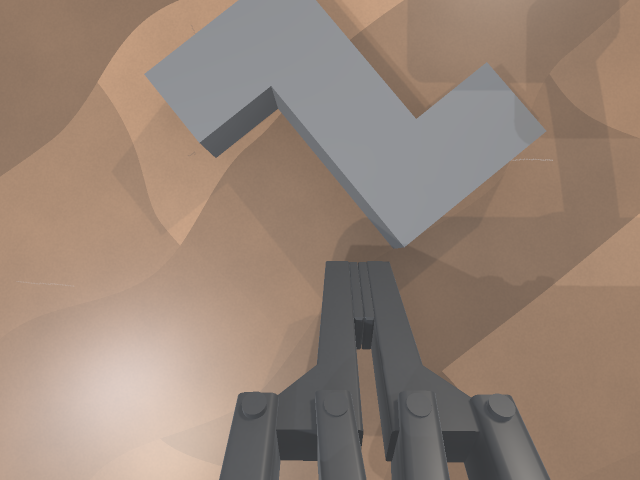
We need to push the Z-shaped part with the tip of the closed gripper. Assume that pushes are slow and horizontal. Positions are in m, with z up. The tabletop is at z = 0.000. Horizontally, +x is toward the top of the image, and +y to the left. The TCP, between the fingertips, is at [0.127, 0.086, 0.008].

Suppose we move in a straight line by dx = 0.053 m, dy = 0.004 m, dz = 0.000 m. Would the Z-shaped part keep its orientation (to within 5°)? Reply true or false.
false

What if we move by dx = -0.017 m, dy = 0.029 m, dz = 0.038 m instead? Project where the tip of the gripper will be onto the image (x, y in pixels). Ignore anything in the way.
[225, 373]
